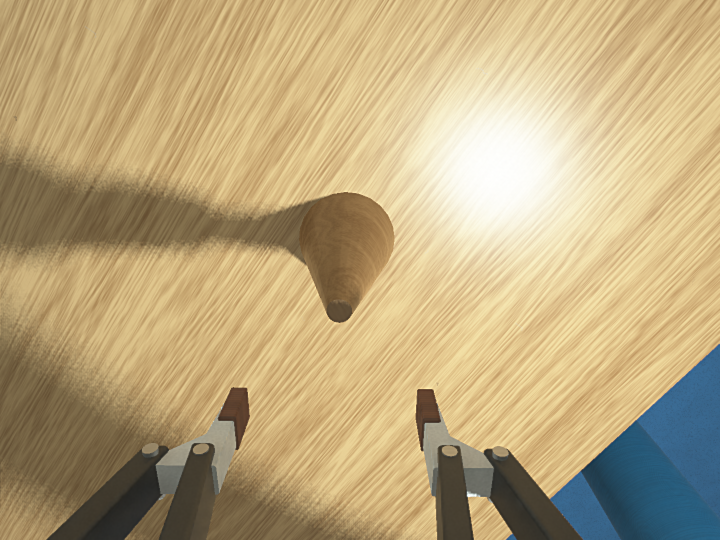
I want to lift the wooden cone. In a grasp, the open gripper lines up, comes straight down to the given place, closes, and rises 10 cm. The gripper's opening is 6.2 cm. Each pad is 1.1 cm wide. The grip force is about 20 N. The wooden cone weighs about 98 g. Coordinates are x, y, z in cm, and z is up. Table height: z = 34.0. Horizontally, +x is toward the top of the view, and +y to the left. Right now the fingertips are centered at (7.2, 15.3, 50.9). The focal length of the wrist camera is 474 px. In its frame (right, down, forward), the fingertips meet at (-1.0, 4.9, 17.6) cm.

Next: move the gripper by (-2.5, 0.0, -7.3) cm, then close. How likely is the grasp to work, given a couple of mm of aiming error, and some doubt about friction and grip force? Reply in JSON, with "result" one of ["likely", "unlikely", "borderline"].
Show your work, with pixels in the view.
Open fingertips: (282, 359) and (399, 360)
Their height above the table: 9.7 cm
Way in: clear.
Between the pads: nothing. They close 2.3 cm to the side of it.
Answer: {"result": "unlikely"}

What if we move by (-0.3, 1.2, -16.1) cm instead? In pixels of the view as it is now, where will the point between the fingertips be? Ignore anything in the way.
(329, 265)

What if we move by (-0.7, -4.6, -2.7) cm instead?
(442, 379)

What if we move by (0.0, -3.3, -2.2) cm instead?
(414, 370)

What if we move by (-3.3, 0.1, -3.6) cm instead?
(335, 415)

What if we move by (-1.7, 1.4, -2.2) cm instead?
(303, 406)

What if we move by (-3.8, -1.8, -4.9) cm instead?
(376, 407)

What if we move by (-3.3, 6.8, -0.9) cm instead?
(169, 457)
